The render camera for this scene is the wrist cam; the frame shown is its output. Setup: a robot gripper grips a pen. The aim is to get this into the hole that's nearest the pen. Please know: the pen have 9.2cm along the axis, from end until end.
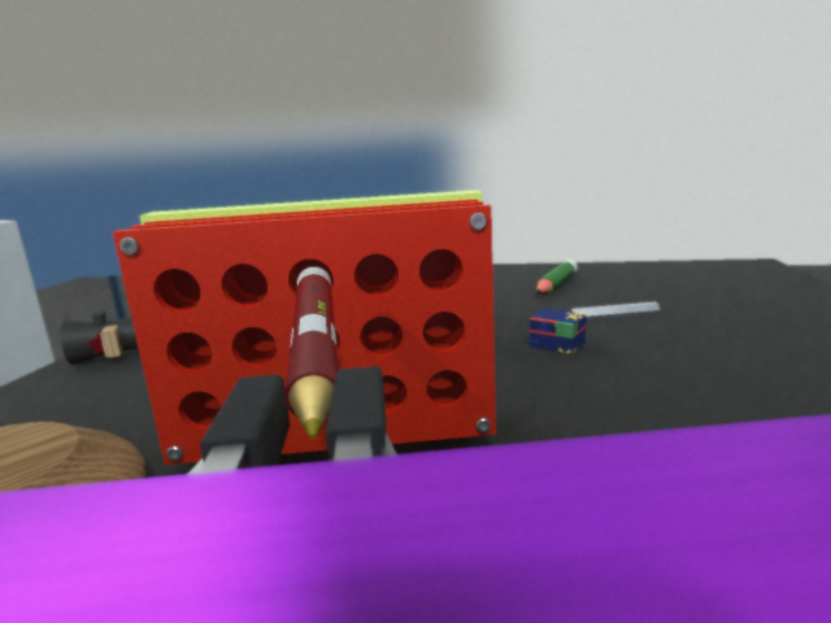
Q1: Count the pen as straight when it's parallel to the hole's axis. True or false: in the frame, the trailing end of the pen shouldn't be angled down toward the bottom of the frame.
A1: True

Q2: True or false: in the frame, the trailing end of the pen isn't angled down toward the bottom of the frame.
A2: False

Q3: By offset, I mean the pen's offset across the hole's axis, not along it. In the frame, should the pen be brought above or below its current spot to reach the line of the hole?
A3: Below

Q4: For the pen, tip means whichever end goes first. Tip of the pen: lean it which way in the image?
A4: Right

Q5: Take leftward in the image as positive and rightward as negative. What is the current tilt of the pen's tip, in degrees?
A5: 6°

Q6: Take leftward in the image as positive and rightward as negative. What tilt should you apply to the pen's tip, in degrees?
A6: -6°

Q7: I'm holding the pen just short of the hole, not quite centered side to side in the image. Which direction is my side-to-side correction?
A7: Leftward.

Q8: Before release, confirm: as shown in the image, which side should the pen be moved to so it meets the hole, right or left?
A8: Left
